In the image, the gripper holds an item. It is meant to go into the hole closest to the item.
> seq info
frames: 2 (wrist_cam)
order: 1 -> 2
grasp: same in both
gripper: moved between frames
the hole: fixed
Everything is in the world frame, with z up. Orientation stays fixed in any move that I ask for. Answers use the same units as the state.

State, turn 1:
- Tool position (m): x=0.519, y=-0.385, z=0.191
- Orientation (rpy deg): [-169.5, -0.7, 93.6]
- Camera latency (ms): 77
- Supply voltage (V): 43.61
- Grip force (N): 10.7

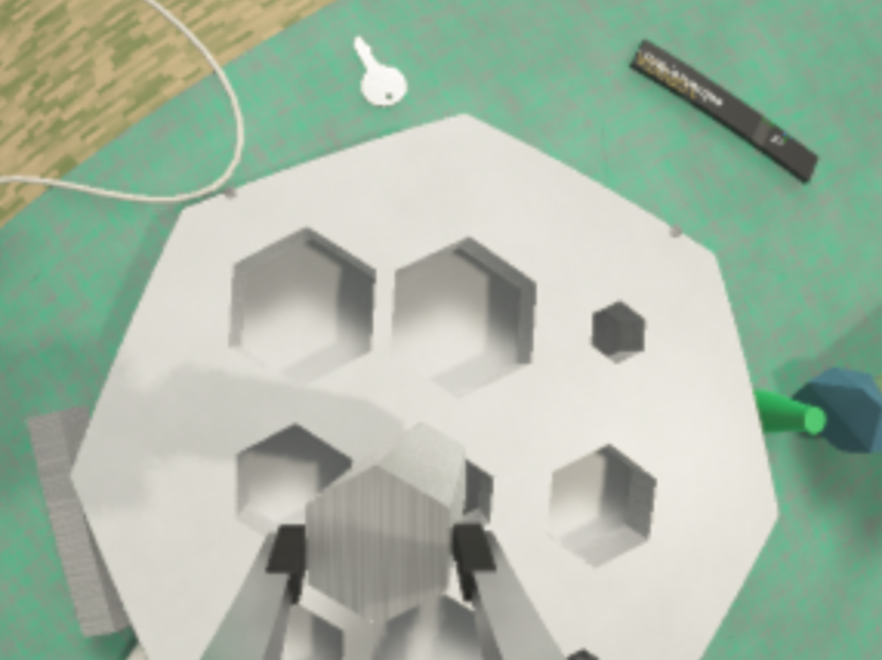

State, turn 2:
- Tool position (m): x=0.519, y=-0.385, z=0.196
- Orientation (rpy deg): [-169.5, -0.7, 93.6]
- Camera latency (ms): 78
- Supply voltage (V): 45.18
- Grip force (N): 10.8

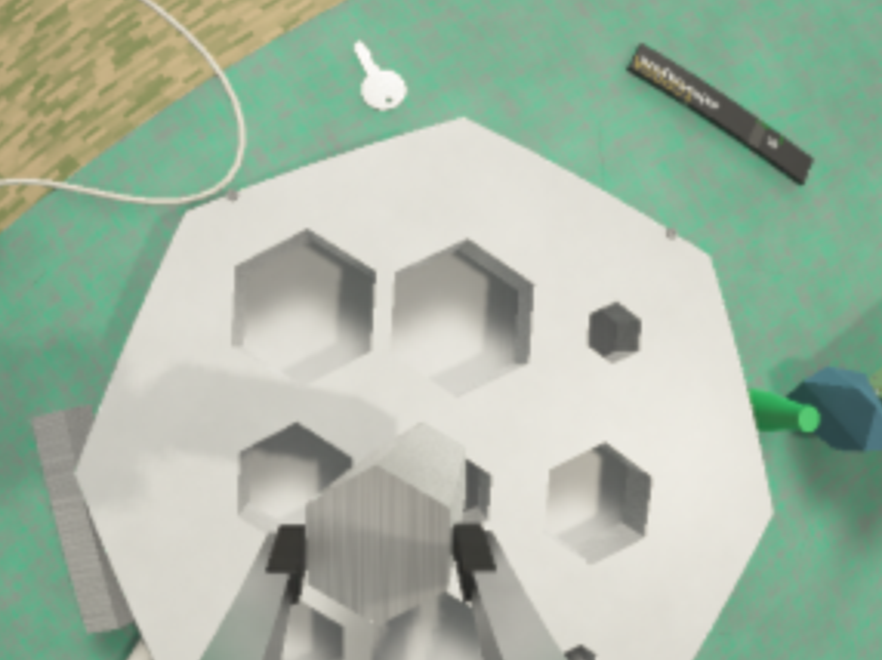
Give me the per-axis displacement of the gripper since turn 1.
x=0.000, y=0.000, z=0.005
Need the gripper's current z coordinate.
0.196 m
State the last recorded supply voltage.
45.18 V
